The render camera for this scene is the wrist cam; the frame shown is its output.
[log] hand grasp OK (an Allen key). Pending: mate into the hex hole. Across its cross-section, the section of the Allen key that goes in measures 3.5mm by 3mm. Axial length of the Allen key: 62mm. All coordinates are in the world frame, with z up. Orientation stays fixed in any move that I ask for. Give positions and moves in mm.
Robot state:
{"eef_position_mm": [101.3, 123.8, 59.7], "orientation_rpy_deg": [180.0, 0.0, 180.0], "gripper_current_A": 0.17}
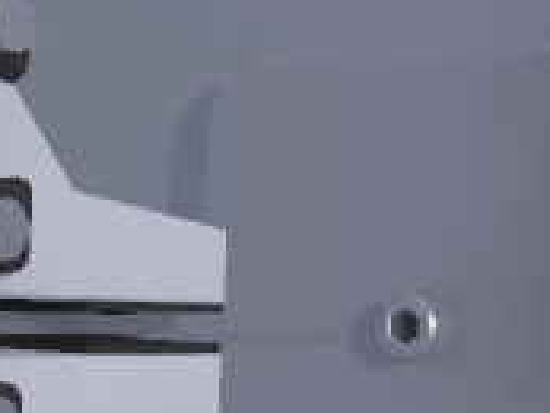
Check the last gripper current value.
0.17 A

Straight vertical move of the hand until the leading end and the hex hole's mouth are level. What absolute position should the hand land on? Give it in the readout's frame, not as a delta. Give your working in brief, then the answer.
Now at [101.3, 123.8, 59.7]
Move by [0.0, 0.0, -14.4]
x: 101.3 + 0.0 = 101.3
y: 123.8 + 0.0 = 123.8
z: 59.7 - 14.4 = 45.3
Answer: [101.3, 123.8, 45.3]

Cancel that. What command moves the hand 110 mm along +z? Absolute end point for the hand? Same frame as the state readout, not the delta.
[101.3, 123.8, 169.7]
